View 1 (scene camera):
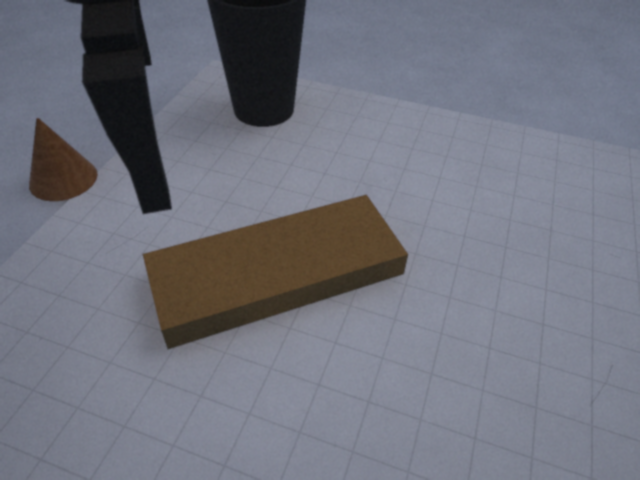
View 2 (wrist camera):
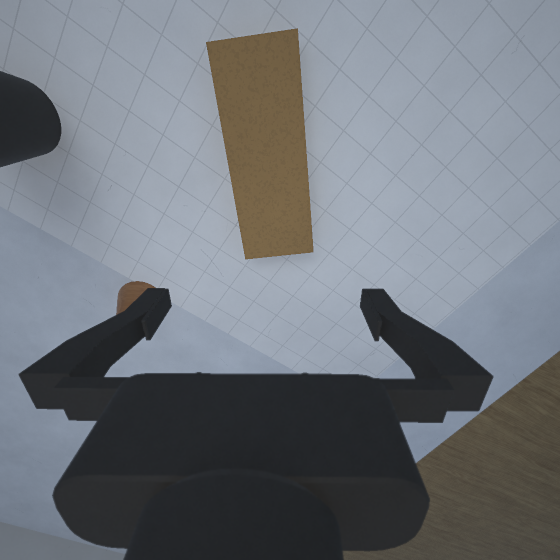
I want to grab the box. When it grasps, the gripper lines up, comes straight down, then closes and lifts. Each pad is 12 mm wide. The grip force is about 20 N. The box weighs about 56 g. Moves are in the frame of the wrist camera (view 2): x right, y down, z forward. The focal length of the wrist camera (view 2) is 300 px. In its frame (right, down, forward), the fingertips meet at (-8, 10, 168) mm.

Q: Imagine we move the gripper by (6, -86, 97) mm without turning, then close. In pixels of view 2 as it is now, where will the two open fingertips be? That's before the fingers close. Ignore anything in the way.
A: (217, 193) and (337, 193)

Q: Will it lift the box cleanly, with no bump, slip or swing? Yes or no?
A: Yes

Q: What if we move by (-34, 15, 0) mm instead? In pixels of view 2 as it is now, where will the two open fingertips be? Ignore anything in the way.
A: (109, 324) and (299, 324)

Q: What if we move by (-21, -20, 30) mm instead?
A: (156, 263) and (316, 263)
